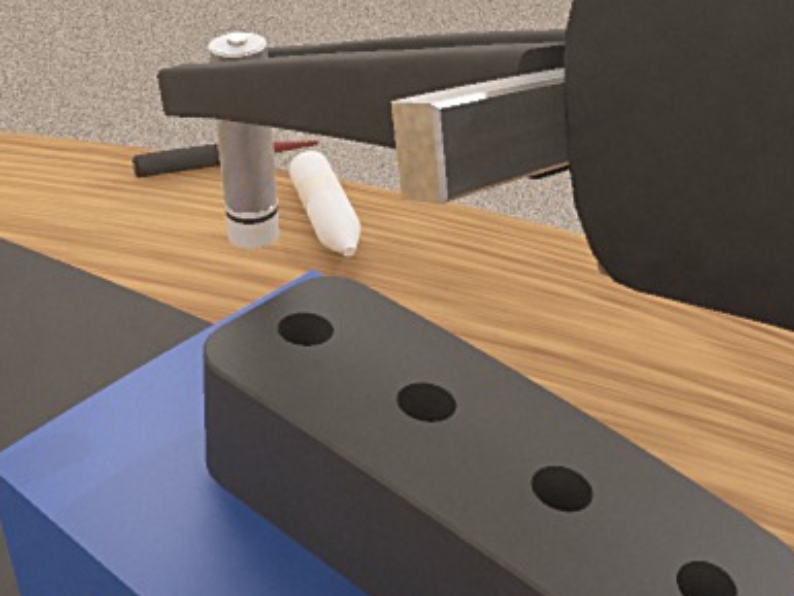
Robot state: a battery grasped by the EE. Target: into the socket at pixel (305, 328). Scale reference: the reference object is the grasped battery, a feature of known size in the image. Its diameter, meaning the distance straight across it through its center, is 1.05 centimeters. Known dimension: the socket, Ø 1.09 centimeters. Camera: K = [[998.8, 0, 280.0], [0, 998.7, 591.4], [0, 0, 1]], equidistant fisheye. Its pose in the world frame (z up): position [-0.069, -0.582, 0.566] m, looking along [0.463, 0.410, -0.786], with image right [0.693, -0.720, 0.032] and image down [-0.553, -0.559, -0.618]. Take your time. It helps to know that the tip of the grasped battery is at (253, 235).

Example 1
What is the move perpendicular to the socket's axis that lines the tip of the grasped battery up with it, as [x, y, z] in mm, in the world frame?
[-9.1, -23.4, 0.0]
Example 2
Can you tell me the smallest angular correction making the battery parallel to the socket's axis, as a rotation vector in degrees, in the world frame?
[1, 6, 0]
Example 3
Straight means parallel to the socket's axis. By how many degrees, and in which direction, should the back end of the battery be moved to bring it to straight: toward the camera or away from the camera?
4°, away from the camera
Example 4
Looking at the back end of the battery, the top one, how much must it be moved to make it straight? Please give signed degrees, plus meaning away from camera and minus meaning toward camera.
+4°
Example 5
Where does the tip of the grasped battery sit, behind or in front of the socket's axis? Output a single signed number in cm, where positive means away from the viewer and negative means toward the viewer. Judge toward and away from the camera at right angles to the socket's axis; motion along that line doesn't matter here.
+2.3
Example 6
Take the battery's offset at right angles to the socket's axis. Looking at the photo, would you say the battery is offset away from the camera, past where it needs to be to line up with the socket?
Yes
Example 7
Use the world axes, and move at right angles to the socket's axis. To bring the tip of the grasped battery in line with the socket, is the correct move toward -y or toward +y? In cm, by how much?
-y, 2.3 cm
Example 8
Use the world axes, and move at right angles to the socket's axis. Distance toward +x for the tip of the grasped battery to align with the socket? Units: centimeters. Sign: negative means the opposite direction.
-0.9
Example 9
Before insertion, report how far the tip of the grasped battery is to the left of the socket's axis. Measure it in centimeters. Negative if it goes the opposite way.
+1.1
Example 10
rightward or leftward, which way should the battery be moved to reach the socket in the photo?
rightward
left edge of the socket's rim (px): (277, 327)
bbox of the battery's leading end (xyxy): [229, 221, 278, 249]
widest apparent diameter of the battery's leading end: 49 px
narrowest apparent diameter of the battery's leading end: 28 px
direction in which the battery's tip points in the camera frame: [0.05, 0.56, 0.83]
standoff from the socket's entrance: 0.7 cm
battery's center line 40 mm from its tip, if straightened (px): (257, 56)
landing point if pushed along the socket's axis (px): (253, 263)
